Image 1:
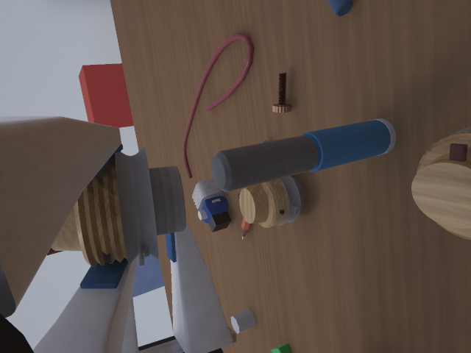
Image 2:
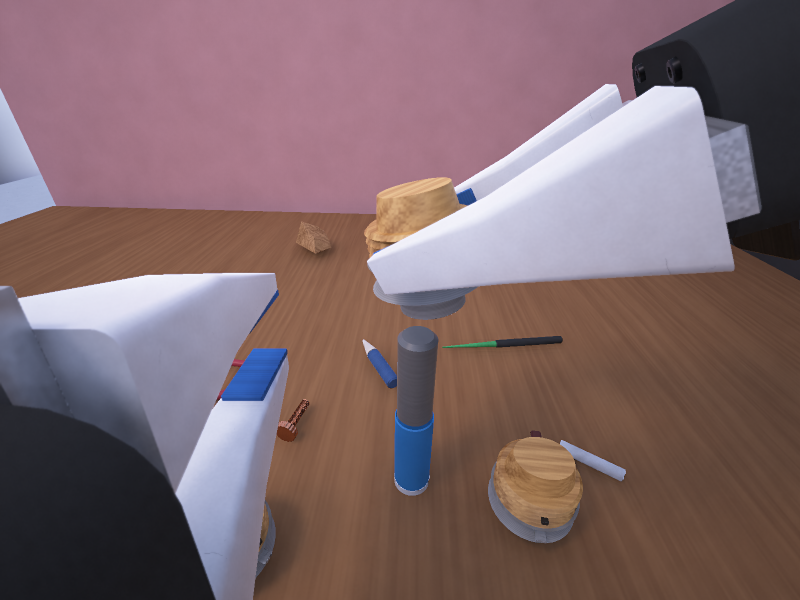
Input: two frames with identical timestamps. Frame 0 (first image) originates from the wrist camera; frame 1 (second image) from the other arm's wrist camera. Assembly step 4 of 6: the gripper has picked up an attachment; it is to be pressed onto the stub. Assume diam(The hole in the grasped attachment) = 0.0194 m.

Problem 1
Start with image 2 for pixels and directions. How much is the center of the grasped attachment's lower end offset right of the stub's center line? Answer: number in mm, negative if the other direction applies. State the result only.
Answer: 5.4

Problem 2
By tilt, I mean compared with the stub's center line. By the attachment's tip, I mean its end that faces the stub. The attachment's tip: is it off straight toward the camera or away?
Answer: Toward, by 4°.

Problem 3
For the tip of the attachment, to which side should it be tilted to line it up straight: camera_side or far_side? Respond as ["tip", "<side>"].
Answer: ["tip", "far_side"]

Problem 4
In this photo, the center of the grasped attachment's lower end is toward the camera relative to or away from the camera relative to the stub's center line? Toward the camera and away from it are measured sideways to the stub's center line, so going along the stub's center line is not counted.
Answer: toward

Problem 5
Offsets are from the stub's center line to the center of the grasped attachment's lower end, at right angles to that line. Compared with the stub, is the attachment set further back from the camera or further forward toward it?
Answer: Further forward

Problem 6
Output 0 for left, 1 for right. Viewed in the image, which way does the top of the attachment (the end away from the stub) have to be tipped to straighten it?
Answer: 1
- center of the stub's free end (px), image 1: x=217, y=172
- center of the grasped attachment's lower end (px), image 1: x=180, y=198
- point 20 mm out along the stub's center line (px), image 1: x=173, y=182
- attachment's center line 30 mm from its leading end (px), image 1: x=98, y=209
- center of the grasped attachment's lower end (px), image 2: x=432, y=303
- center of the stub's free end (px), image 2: x=418, y=335
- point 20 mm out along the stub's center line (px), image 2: x=419, y=296
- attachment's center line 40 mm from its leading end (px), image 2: x=416, y=203
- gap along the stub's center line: 20.1 mm
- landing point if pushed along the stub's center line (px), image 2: x=430, y=343
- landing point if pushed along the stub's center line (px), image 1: x=225, y=187

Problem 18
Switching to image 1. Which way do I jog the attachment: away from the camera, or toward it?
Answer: away
